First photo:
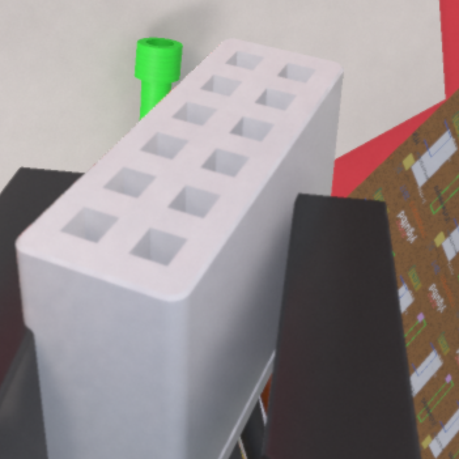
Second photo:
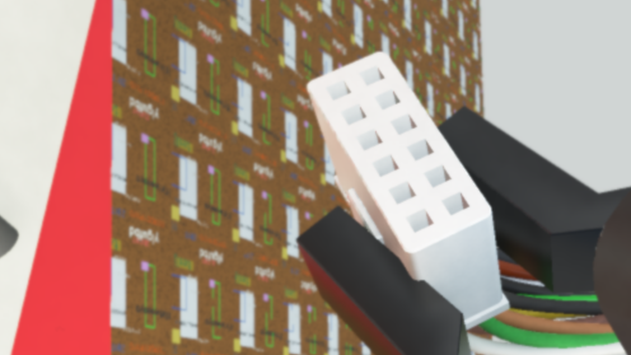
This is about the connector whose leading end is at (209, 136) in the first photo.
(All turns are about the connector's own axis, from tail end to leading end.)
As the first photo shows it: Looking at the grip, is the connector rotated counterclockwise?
No
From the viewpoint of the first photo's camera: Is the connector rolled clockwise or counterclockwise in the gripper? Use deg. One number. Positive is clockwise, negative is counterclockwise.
+16
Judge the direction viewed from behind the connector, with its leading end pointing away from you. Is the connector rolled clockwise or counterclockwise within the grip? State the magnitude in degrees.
16° counterclockwise
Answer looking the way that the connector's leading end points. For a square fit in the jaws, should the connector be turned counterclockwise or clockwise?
Clockwise
